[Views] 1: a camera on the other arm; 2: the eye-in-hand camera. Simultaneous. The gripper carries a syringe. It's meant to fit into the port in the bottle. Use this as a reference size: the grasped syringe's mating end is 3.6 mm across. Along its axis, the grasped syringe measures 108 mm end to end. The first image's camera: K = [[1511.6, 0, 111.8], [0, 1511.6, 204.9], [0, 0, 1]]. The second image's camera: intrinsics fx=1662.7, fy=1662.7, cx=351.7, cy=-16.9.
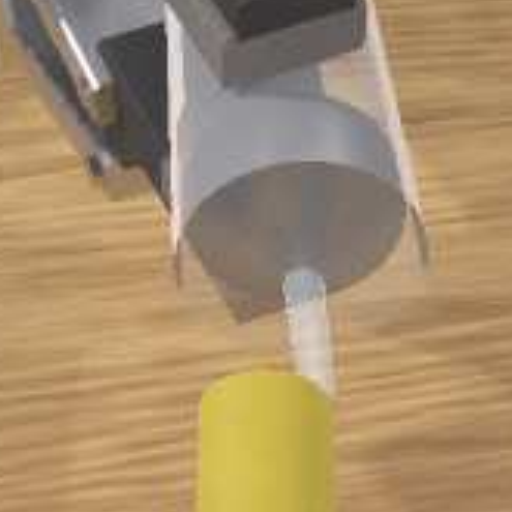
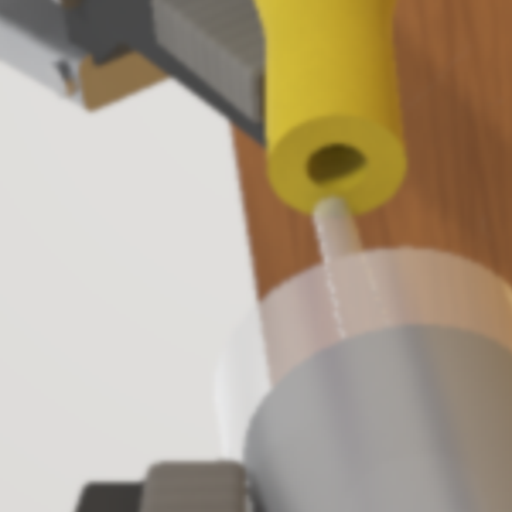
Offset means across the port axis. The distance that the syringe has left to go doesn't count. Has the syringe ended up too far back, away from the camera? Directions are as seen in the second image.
Yes
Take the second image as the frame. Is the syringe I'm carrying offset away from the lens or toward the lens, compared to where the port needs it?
It's offset away from the lens.
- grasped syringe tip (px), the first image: (318, 404)
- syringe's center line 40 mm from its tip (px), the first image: (283, 126)
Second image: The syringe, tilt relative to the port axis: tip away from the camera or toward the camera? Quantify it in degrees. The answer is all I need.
away, 3°
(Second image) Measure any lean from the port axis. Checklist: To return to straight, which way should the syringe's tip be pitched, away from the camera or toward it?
The tip should be pitched 3° toward the camera.
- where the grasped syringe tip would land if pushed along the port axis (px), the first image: (319, 408)
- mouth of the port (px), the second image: (336, 167)
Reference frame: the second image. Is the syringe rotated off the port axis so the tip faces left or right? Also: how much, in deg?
left, 8°
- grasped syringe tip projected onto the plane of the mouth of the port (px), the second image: (331, 207)
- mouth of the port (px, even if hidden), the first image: (265, 409)
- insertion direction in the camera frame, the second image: [-0.05, -0.59, 0.81]
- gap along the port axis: 0.4 mm
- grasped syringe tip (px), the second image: (331, 210)
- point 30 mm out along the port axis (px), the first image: (263, 159)
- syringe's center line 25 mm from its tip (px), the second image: (394, 439)
